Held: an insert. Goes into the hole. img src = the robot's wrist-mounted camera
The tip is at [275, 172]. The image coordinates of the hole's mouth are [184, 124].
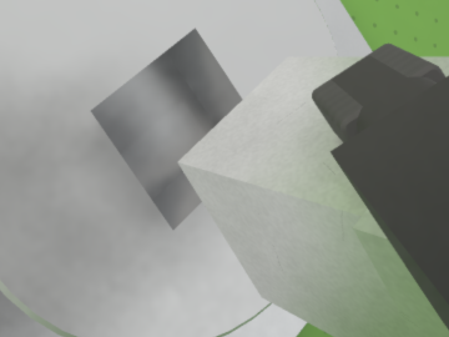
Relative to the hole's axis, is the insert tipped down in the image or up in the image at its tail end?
Down

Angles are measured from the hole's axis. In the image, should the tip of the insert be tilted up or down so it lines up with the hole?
down

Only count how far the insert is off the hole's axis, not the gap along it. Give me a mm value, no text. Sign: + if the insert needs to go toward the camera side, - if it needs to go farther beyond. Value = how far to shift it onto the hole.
8

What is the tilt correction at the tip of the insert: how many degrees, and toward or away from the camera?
6° away from the camera

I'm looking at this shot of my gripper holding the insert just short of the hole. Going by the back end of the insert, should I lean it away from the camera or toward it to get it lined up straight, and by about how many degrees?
Toward the camera, 6°

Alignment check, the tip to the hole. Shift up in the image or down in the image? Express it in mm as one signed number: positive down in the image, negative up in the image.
-8

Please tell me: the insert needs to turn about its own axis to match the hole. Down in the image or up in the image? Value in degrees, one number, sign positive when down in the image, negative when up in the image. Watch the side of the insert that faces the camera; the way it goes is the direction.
0

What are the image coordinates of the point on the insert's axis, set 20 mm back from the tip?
[354, 192]

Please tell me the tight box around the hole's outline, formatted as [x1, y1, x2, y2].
[90, 27, 267, 230]

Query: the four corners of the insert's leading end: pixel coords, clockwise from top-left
[177, 162], [287, 56], [356, 180], [261, 297]

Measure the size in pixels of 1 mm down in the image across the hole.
4.3

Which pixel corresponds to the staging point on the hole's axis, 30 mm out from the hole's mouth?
[255, 125]

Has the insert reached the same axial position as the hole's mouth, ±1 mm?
No

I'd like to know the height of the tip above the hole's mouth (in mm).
26 mm

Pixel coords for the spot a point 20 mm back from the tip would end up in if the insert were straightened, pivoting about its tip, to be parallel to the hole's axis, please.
[344, 181]

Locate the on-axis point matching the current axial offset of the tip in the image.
[244, 125]

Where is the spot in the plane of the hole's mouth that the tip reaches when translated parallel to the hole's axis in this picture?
[210, 163]
